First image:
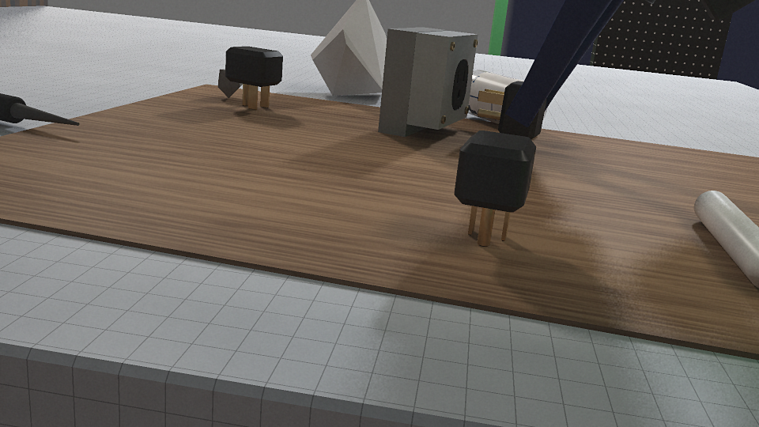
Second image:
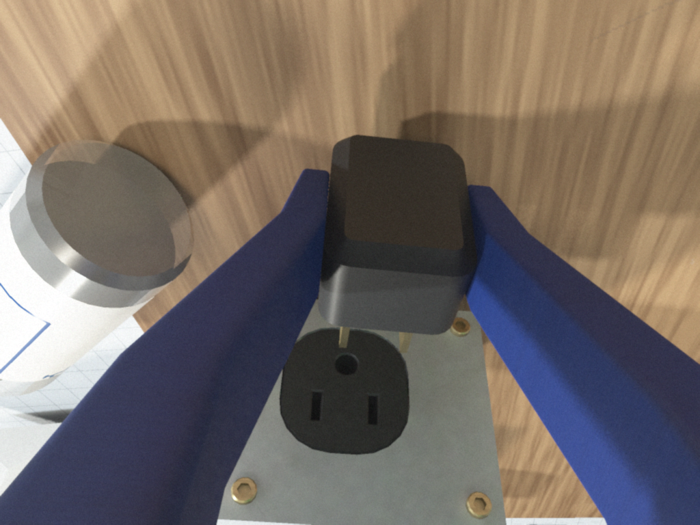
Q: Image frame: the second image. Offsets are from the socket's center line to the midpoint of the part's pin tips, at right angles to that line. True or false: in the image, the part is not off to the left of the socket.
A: True
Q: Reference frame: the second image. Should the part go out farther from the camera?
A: No
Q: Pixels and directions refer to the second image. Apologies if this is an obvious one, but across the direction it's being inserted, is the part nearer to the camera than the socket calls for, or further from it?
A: further
